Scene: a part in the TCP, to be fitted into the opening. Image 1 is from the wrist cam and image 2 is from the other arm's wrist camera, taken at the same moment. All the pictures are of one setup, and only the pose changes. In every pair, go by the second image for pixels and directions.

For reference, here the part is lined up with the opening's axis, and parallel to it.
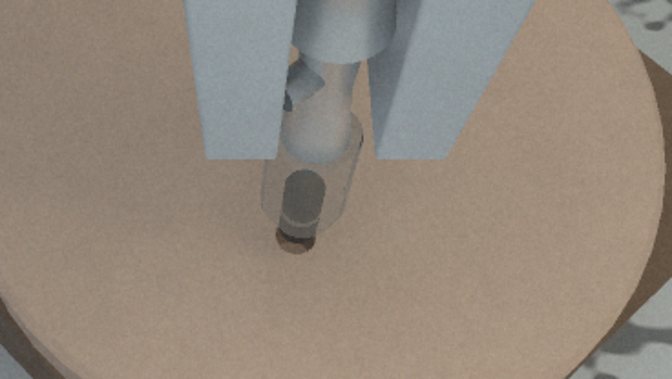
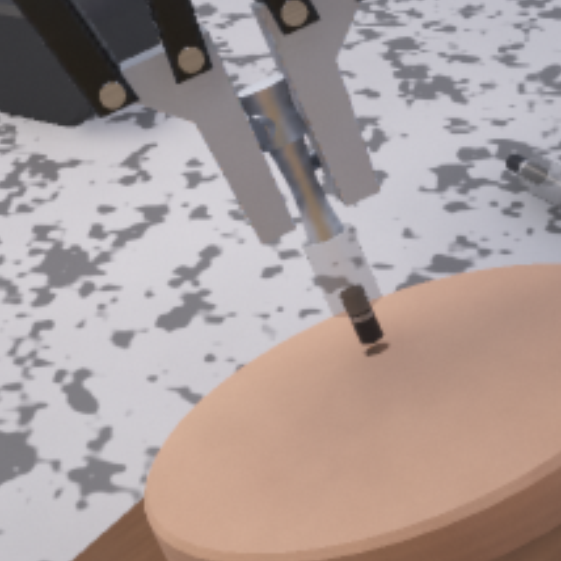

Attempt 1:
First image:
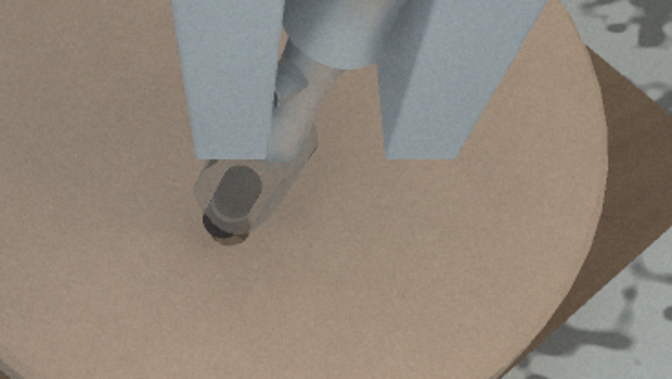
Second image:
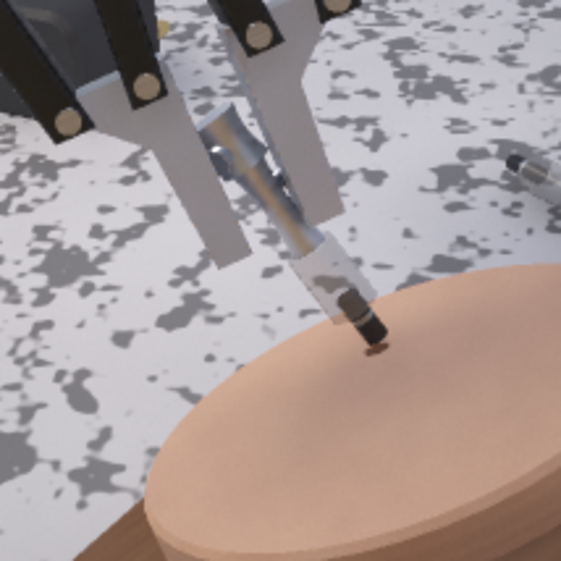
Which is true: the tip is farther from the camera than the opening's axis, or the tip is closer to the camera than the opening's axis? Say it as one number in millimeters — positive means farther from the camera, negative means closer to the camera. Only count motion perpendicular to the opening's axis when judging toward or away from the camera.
0.3
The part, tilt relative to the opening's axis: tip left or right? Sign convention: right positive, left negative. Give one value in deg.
13
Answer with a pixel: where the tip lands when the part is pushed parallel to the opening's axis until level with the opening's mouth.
(381, 345)

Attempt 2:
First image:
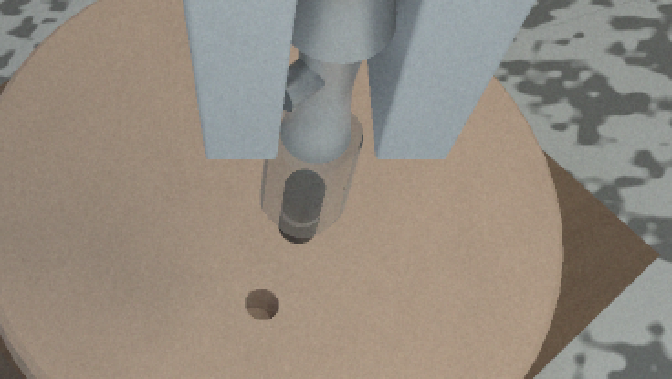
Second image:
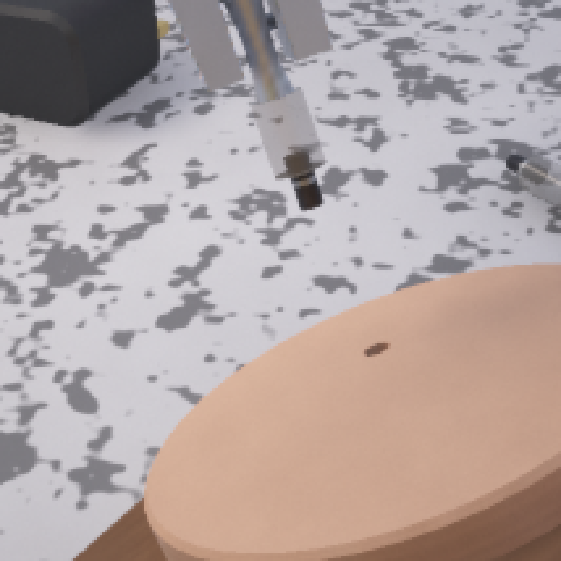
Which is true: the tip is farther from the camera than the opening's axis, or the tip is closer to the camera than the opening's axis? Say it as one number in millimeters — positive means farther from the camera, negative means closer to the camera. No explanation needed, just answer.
2.4
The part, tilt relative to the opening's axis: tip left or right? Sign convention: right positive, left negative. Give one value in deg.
-5
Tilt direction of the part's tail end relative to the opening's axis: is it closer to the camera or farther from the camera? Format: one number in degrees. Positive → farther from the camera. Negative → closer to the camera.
1
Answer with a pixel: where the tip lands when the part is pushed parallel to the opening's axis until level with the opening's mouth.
(374, 344)
